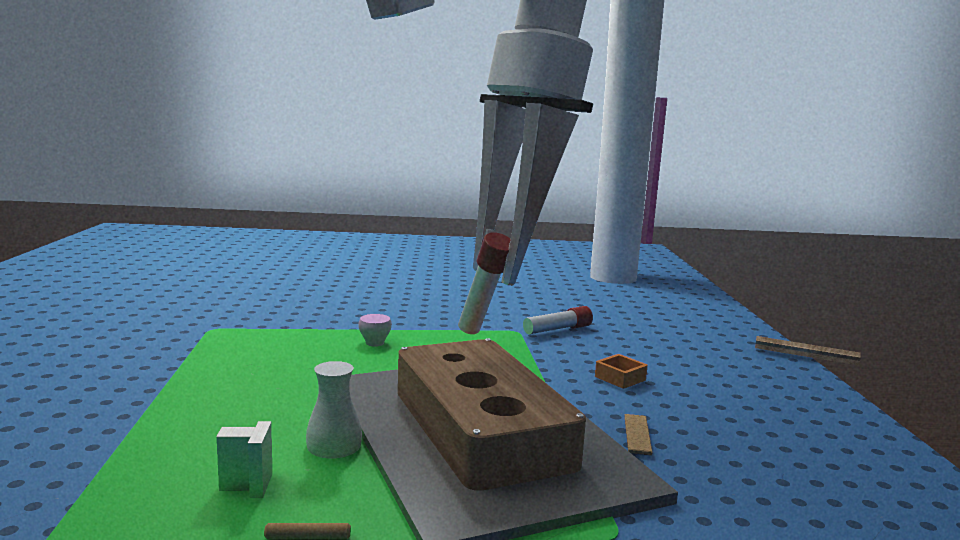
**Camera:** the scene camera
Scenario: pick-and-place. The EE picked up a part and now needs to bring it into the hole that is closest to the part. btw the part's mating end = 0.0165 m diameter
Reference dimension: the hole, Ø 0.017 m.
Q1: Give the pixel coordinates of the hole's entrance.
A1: (453, 357)
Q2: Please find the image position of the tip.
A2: (469, 326)
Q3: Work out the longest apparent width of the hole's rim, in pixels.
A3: 23 px
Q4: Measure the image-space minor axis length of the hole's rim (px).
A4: 8 px
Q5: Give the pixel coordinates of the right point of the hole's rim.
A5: (465, 357)
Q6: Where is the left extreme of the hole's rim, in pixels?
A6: (442, 357)
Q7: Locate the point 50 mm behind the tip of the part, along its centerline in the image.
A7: (488, 272)
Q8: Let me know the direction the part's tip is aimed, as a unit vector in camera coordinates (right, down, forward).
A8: [-0.28, 0.79, 0.54]
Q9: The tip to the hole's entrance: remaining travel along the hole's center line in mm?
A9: 26 mm
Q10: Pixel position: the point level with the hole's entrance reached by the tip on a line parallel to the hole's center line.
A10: (467, 360)
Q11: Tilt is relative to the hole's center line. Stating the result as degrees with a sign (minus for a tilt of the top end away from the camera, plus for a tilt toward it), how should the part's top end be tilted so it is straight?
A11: -20°
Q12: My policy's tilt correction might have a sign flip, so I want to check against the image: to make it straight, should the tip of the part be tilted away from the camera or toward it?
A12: The tip should be tilted toward the camera.
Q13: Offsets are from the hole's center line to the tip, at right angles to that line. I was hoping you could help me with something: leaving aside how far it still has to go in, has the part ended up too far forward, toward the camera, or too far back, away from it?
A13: forward
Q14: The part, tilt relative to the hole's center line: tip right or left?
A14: Left
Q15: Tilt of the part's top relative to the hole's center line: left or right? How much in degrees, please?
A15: Right, 13 degrees
